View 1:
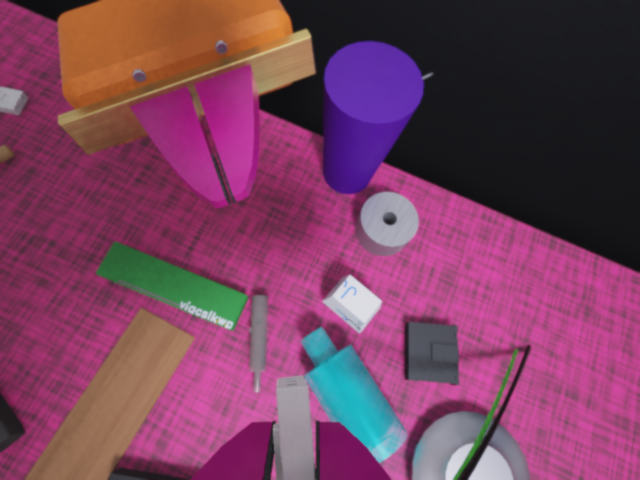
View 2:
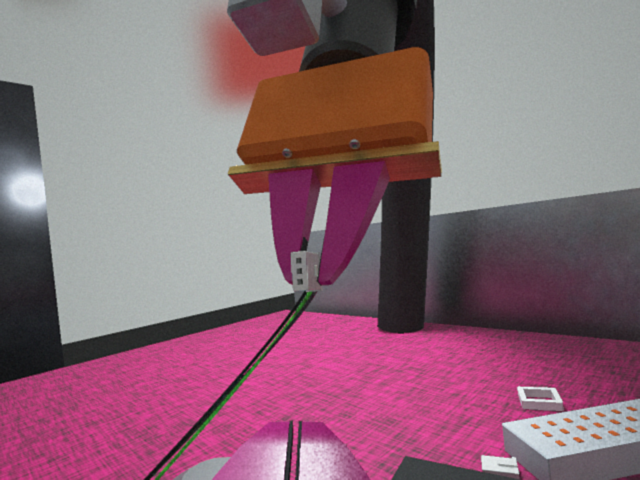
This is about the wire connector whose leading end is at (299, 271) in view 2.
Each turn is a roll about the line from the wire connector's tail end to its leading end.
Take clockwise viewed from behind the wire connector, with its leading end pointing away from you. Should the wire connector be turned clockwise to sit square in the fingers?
no
